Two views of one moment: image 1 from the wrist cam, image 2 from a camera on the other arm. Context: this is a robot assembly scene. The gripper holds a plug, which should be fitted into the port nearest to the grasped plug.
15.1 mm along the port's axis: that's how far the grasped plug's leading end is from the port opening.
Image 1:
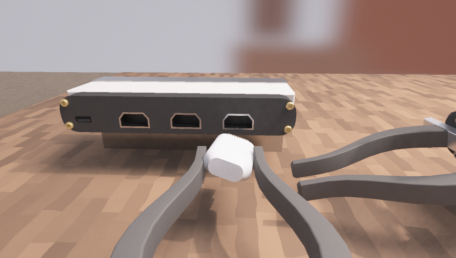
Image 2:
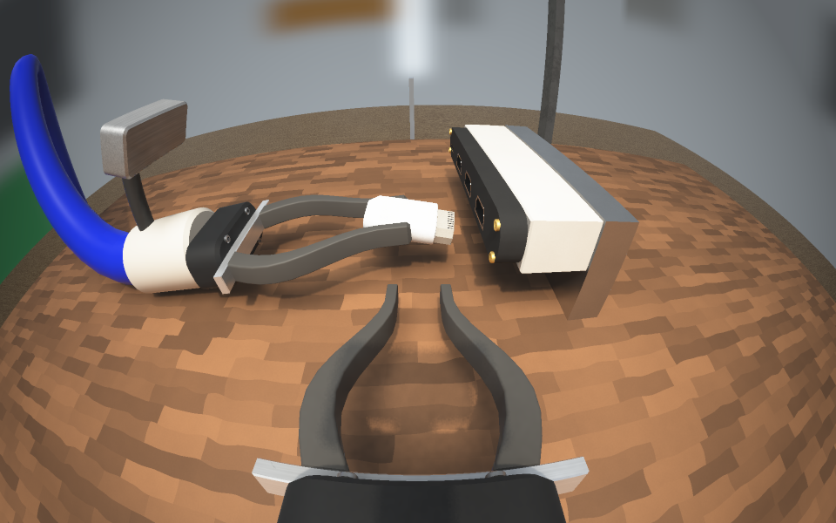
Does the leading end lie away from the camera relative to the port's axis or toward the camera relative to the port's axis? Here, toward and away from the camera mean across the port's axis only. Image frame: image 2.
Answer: away
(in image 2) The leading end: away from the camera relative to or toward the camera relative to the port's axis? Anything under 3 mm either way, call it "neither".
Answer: away
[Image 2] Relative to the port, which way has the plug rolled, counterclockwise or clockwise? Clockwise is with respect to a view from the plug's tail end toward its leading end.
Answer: clockwise
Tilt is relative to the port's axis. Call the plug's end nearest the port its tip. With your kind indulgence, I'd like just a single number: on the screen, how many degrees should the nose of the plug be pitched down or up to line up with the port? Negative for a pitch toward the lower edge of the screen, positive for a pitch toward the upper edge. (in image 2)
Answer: +10°
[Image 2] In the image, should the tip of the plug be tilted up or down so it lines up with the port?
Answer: up
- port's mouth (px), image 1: (238, 121)
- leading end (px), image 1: (236, 143)
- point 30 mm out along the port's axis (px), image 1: (237, 137)
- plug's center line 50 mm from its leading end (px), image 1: (226, 168)
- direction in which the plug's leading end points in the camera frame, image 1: [0.14, -0.22, 0.97]
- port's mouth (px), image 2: (479, 210)
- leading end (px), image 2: (452, 226)
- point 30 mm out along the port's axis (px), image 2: (427, 211)
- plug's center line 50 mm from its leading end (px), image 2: (369, 214)
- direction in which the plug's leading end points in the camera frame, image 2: [0.99, 0.14, 0.03]
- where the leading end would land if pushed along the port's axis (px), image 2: (477, 225)
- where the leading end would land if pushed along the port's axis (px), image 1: (236, 135)
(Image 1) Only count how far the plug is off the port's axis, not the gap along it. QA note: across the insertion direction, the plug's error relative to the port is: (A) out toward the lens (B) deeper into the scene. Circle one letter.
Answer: B
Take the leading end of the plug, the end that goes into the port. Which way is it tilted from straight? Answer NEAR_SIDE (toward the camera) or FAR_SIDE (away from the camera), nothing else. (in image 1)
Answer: FAR_SIDE
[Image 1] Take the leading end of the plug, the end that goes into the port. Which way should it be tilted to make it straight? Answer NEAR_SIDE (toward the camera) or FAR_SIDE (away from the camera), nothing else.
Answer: NEAR_SIDE
